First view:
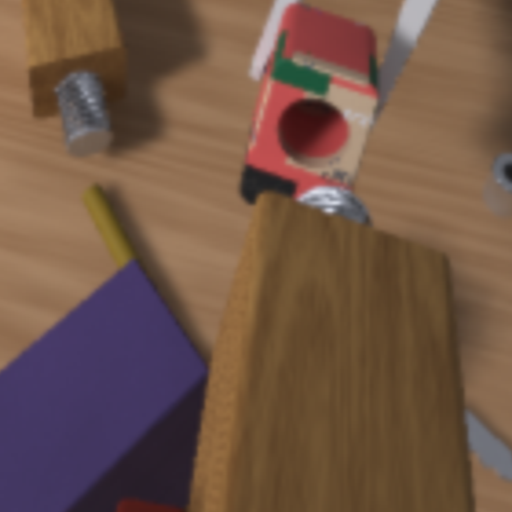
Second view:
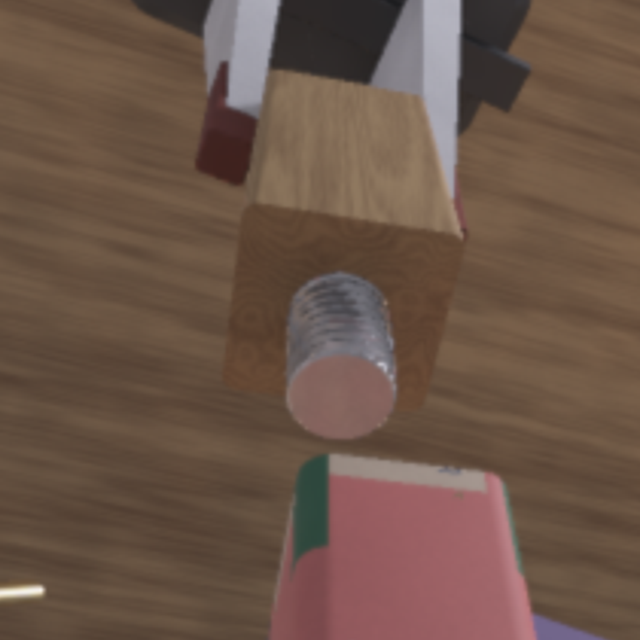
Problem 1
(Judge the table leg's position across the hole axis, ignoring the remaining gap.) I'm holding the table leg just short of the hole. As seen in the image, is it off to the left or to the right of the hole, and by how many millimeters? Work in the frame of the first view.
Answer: To the right, 4.9 mm
